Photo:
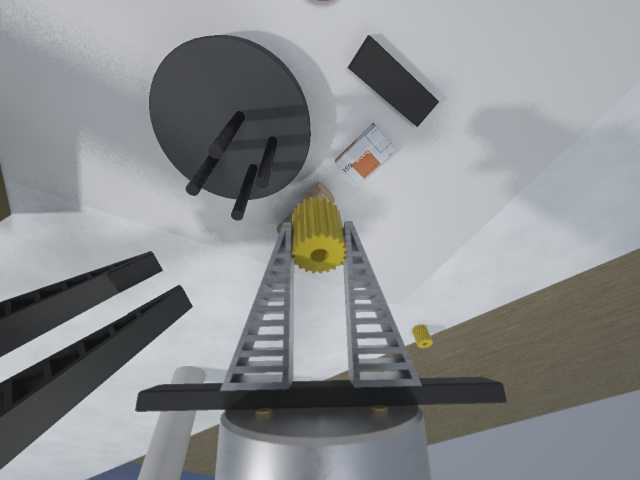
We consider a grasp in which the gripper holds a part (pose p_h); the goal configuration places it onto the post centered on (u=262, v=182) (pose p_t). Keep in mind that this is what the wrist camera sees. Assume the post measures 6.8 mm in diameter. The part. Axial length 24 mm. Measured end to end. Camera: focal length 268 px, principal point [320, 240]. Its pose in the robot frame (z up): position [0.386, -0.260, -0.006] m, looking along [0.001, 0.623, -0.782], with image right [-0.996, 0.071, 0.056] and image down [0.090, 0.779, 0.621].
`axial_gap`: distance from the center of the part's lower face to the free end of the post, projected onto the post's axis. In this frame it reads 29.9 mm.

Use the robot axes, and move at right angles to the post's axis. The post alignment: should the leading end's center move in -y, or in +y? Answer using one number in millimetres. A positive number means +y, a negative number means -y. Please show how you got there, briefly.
Move right ≈ -27.0 mm, along [-0.98, 0.22, 0.00]
Move away from the camera ≈ 1.5 mm, along [0.22, 0.98, 0.00]
y: -27.0 × 0.22 + 1.5 × 0.98 = -4.5 mm
Answer: -4.5
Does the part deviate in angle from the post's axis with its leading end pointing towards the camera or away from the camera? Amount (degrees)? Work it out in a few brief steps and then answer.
If it were straight, the part would be seen about 34° from end-on
It's seen about 38° from end-on
Its rear end leans 38 - 34 = 4° away from the camera, so its leading end points towards the camera
Answer: Towards, 4 degrees
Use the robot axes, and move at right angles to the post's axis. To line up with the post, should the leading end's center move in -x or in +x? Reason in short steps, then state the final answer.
Move right ≈ -27.0 mm, along [-0.98, 0.22, 0.00]
Move away from the camera ≈ 1.5 mm, along [0.22, 0.98, 0.00]
x: -27.0 × -0.98 + 1.5 × 0.22 = 26.8 mm
Answer: +x
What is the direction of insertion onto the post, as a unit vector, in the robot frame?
[0.00, 0.00, -1.00]
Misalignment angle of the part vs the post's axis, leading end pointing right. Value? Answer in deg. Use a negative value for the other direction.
-1
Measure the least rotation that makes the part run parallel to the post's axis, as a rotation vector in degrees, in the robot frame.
[5, 0, 0]
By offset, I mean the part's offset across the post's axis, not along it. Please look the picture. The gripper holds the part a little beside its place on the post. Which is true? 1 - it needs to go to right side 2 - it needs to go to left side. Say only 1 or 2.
2
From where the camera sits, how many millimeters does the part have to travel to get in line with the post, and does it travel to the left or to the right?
27.0 mm, to the left
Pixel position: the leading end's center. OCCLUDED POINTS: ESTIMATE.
[316, 216]
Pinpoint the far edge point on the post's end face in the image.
[262, 188]
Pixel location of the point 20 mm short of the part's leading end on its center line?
[319, 248]
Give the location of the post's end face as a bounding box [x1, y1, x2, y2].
[255, 176, 268, 188]
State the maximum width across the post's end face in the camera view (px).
13 px
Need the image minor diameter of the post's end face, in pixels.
12 px
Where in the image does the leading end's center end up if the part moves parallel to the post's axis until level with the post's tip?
[313, 185]
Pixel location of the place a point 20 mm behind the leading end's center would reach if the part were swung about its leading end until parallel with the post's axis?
[318, 245]
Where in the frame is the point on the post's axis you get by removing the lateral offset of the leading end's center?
[254, 213]
